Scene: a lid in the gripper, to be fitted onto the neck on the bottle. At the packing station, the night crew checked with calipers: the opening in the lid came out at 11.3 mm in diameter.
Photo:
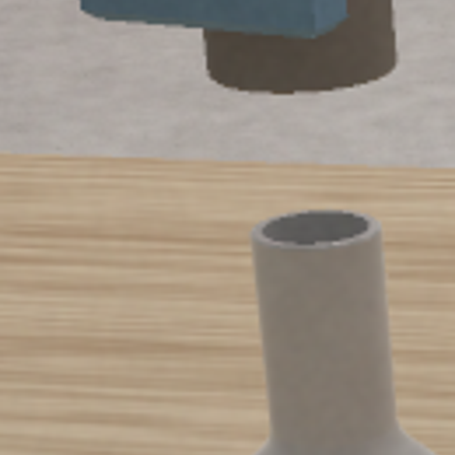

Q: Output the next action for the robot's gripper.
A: It's lined up and straight, so push it straight on.
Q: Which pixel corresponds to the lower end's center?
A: [303, 70]
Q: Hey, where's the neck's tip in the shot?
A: [315, 227]
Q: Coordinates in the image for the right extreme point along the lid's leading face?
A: [397, 64]
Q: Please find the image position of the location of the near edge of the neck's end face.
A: [317, 247]
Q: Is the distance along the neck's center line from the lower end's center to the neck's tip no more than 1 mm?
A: No
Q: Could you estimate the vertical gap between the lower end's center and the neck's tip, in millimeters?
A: 12.5 mm
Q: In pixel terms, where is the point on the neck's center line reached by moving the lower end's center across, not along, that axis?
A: [301, 70]
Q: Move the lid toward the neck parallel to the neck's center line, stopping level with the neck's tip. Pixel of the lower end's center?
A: [317, 227]
